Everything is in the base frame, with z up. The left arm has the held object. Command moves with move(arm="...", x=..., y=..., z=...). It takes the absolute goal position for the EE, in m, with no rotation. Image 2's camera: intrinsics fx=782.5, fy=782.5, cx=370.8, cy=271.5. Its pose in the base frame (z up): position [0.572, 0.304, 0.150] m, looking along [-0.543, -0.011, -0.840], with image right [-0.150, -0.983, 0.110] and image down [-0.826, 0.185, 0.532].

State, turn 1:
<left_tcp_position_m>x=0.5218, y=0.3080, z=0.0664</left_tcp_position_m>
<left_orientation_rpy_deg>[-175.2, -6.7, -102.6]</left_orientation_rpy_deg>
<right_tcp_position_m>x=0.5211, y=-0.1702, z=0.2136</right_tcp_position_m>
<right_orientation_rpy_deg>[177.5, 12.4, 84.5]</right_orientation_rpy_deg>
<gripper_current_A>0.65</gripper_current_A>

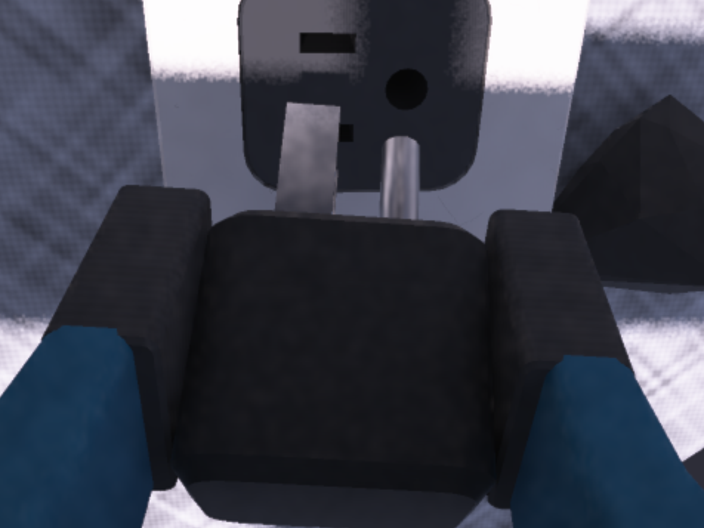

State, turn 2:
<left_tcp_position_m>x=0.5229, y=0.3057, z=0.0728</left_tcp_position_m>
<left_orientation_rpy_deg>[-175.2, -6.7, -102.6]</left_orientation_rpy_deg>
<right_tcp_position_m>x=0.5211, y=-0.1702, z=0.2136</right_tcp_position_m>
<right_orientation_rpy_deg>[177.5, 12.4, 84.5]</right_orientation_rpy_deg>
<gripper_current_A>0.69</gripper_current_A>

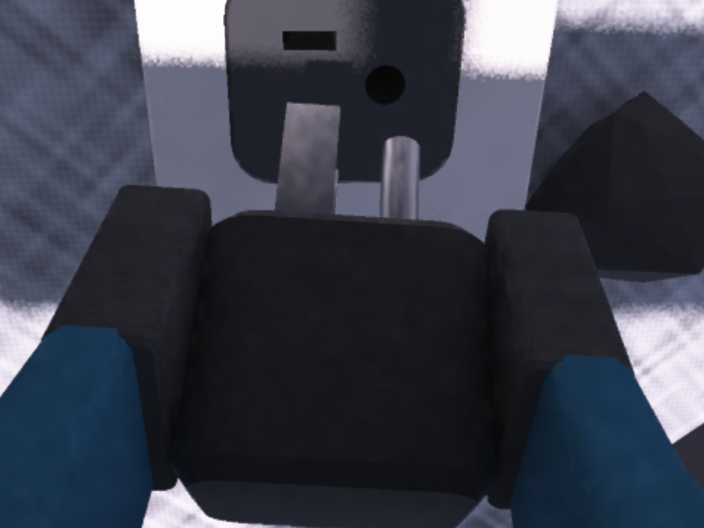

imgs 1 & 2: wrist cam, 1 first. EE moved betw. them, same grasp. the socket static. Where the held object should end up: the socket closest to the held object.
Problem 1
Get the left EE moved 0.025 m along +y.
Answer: move(arm="left", x=0.5229, y=0.3307, z=0.0728)
